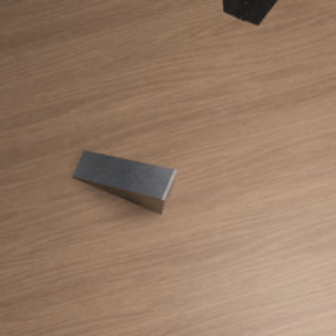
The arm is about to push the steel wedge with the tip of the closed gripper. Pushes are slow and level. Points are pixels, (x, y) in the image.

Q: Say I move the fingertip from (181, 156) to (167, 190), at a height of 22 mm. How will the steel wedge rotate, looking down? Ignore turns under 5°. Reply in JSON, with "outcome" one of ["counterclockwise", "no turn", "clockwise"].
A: {"outcome": "clockwise"}

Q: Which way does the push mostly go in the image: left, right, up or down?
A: down
